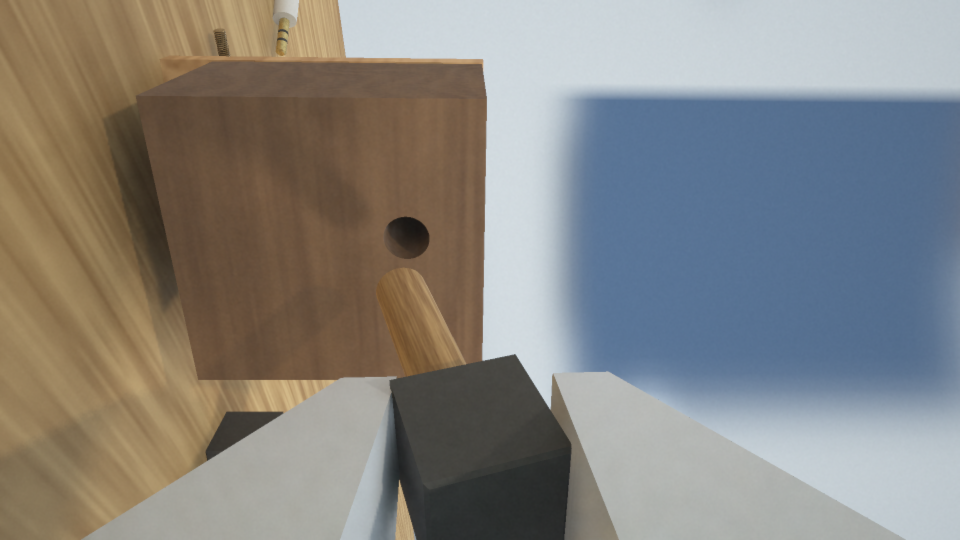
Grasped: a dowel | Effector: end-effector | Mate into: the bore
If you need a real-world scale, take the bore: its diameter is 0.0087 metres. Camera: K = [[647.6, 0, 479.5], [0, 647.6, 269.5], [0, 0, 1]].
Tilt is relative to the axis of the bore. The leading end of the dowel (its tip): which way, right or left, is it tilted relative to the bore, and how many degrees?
Left, 17.3°
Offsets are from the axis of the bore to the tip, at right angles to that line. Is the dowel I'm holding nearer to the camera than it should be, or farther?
It's farther than it should be.
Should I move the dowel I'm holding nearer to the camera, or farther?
I should move it nearer.
